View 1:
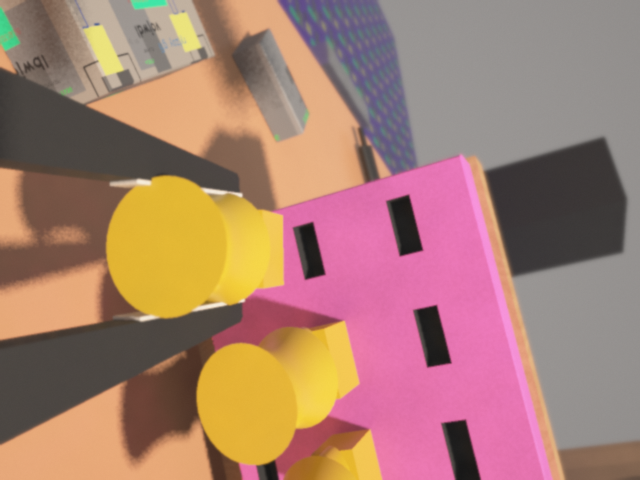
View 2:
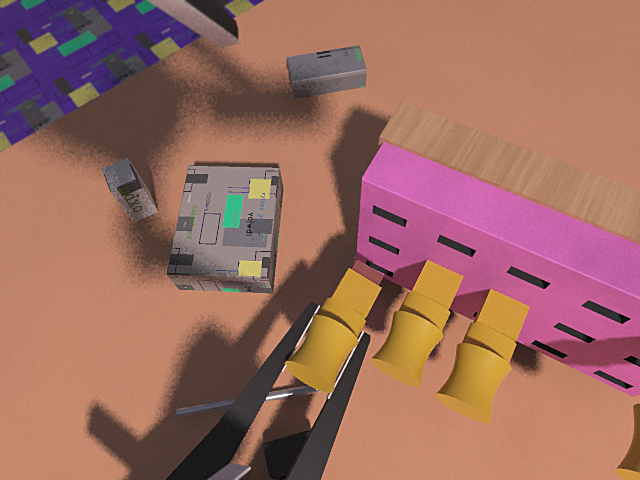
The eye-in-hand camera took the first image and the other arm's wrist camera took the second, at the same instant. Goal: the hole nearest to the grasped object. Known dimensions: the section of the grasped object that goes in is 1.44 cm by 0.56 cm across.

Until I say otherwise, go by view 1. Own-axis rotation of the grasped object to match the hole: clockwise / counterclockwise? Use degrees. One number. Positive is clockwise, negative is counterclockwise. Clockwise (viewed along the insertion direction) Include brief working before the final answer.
Across its tip, its midline runs from (270, 224) to (271, 277)
Matched to the hole, that would run from (265, 225) to (277, 276)
So it's rolled about 13° clockwise
Answer: -13

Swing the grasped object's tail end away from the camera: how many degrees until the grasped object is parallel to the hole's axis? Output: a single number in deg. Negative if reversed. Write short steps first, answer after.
Tip at (271, 250)
50 mm back along its center line: (188, 247)
If it were straight, that would be at (152, 253)
The difference has a component of 34.3 px closer to the camera
At about 4.71 px/mm, that's 34.3 / 4.71 = 7.3 mm
Its tail end leans asin(7.3 / 50) = 8° that way, so its tip points farther from the camera
Answer: 8

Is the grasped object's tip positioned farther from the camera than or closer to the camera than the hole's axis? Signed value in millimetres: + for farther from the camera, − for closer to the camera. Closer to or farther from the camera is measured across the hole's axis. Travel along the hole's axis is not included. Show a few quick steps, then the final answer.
View 1: tip at (271, 250), hole at (309, 250)
View 2: tip at (368, 269), hole at (383, 245)
Let g be the gap along the axis, d the offset away from view 1's camera, and s the offset downward in view 1
s ≈ -0.3 mm
In view 1 it looks 9.9 mm out along the axis: 0.37 g + 0.93 d = 9.9
In view 2 it looks 13.3 mm out along the axis: 0.9 g + 0.43 d + 0.03 s = 13.3
Solving: g = 12.0 mm, d = 5.9 mm
Answer: 5.9

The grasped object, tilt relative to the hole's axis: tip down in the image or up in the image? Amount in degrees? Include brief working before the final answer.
Tip at (271, 250)
50 mm back along its center line: (188, 247)
If it were straight, that would be at (152, 253)
The difference has a component of 5.3 px up in the image
At about 5.57 px/mm, that's 5.3 / 5.57 = 1.0 mm
Its tail end leans asin(1.0 / 50) = 1° that way, so its tip points down in the image
Answer: 1° down

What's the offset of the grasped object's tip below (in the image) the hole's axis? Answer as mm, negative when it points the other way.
-0.3
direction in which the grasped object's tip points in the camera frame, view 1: [0.21, 0.03, 0.98]
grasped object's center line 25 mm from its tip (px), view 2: (345, 311)
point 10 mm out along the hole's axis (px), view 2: (374, 262)
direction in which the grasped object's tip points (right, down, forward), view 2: [0.48, -0.73, 0.49]
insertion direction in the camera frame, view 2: [0.49, -0.80, 0.36]
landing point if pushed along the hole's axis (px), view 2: (379, 249)
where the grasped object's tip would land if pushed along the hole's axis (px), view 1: (289, 250)
